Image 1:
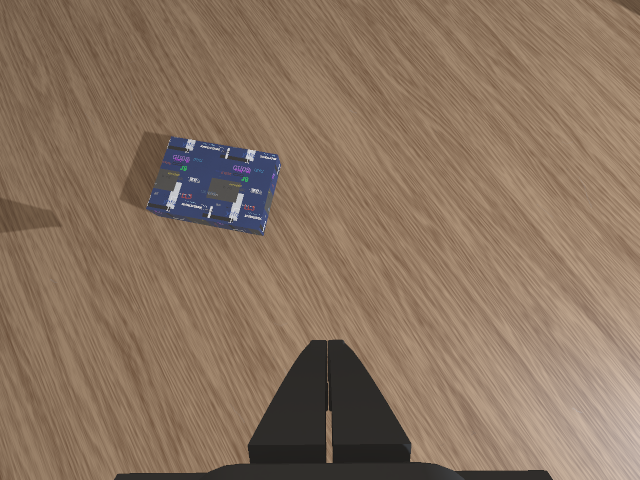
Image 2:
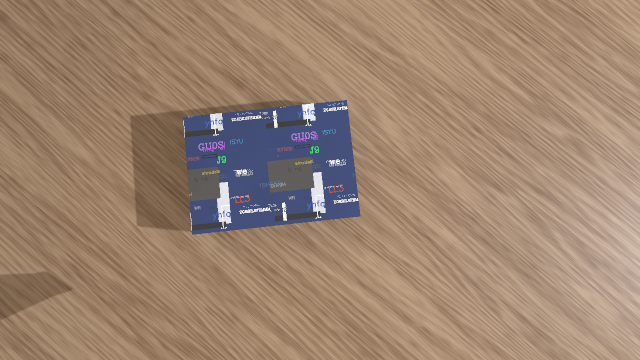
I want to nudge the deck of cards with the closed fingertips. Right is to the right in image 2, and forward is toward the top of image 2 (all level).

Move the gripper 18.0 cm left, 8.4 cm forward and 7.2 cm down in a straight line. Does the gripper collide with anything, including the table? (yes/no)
no
